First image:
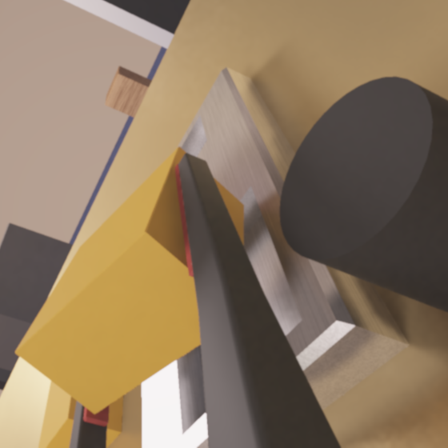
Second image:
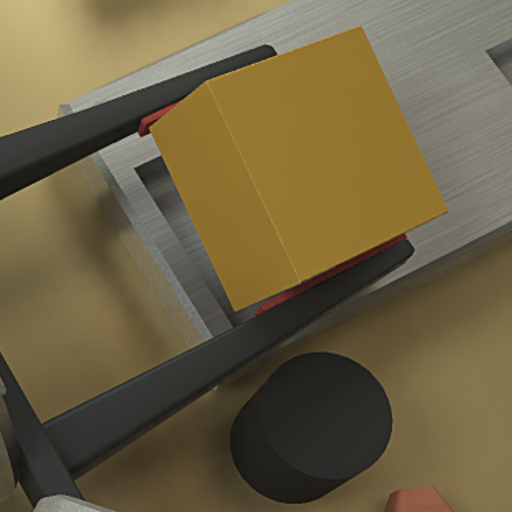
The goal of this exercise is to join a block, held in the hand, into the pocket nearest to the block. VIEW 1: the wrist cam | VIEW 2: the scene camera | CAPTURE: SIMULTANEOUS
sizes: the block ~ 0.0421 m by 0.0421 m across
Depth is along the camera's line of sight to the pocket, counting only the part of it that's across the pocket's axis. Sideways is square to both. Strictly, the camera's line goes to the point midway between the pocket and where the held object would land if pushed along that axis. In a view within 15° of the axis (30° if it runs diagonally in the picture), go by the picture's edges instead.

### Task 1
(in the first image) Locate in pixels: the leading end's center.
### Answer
[175, 302]
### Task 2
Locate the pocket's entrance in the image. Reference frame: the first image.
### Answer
[218, 304]
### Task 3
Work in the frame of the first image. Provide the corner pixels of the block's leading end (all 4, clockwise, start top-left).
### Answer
[136, 294], [244, 205], [243, 316], [95, 414]
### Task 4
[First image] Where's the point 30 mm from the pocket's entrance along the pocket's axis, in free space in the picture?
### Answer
[104, 265]
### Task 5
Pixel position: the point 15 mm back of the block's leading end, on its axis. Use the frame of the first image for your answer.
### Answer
[126, 261]
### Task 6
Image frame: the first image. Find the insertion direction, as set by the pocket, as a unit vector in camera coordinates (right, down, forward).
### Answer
[0.92, 0.34, 0.21]
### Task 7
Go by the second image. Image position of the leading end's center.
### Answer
[265, 188]
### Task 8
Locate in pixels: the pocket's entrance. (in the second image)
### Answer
[266, 206]
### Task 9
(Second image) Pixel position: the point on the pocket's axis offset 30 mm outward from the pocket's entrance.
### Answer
[308, 136]
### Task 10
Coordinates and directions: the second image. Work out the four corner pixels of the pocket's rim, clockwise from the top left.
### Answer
[133, 168], [296, 91], [402, 245], [234, 329]
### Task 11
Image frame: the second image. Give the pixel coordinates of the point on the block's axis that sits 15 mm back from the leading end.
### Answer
[309, 162]
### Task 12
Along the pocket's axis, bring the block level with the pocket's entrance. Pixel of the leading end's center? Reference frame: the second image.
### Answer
[250, 214]
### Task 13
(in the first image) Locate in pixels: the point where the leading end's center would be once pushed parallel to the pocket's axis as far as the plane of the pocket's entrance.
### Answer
[221, 317]
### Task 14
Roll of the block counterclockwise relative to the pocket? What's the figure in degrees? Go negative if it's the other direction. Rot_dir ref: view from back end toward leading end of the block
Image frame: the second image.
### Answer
0
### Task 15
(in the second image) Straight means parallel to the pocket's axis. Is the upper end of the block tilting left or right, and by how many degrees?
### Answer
Right, 20 degrees
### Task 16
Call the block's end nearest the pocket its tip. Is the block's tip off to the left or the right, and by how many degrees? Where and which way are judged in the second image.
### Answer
The left, 20°
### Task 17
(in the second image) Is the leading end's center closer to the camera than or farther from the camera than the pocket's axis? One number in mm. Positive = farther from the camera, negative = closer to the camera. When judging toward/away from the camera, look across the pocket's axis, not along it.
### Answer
-3.7
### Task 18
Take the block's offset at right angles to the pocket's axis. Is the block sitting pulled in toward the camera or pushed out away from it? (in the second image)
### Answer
Pulled in toward the camera, 3.7 mm.
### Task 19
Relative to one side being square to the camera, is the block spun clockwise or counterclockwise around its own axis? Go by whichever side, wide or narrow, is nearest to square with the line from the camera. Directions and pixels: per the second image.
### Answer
clockwise
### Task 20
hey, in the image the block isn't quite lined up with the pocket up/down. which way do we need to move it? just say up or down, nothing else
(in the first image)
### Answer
up
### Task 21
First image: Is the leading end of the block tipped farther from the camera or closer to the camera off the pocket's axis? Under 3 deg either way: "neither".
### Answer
neither
